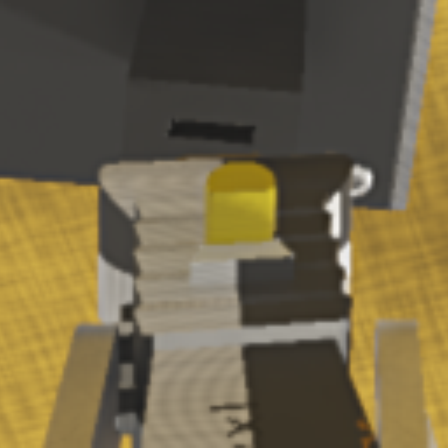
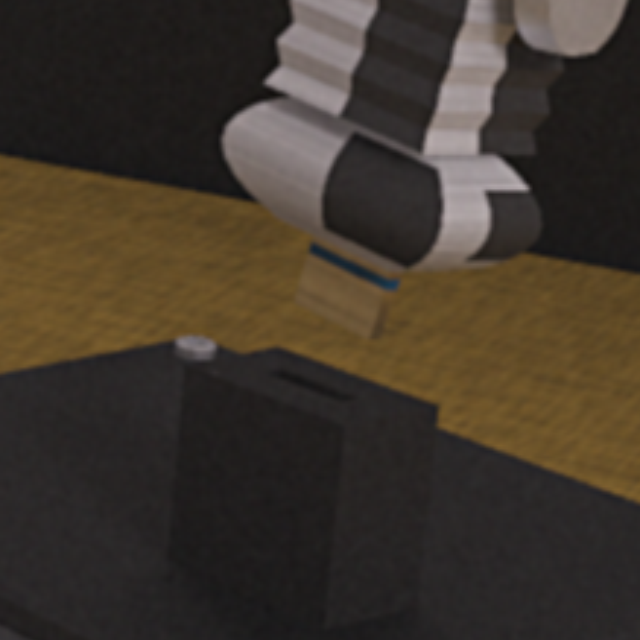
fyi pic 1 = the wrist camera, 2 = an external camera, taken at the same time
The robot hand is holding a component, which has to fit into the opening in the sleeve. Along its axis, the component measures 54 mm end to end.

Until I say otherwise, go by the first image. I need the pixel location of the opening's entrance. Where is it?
(210, 132)
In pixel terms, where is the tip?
(218, 161)
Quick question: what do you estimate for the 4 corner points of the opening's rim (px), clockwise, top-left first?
(169, 120), (253, 127), (251, 143), (168, 136)
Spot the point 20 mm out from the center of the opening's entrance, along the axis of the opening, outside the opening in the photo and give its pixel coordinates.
(192, 268)
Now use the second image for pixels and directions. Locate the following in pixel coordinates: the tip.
(336, 321)
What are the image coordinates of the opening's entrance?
(310, 384)
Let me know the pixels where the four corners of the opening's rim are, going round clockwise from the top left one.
(263, 372), (280, 368), (358, 397), (341, 401)
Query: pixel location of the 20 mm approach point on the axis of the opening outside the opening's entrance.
(332, 166)
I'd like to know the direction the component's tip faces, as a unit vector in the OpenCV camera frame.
[-0.23, 0.94, 0.25]
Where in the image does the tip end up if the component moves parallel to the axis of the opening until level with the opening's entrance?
(329, 386)
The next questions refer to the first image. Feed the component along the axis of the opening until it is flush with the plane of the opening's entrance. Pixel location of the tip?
(222, 124)
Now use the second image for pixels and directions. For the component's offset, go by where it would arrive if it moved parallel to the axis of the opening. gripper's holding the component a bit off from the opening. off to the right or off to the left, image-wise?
to the right
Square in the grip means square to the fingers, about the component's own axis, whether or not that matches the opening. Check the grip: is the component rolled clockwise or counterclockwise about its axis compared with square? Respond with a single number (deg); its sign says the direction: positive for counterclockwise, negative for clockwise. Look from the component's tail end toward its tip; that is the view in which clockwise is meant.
-2
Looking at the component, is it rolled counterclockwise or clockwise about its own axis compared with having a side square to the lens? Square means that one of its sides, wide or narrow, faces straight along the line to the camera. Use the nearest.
clockwise
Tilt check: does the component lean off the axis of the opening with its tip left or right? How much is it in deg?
left, 11°
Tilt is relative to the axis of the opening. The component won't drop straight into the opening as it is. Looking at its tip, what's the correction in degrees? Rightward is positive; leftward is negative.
+11°
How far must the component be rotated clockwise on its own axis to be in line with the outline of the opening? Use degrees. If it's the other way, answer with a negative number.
4
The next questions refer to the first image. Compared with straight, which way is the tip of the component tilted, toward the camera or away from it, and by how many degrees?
Away from the camera, 8°
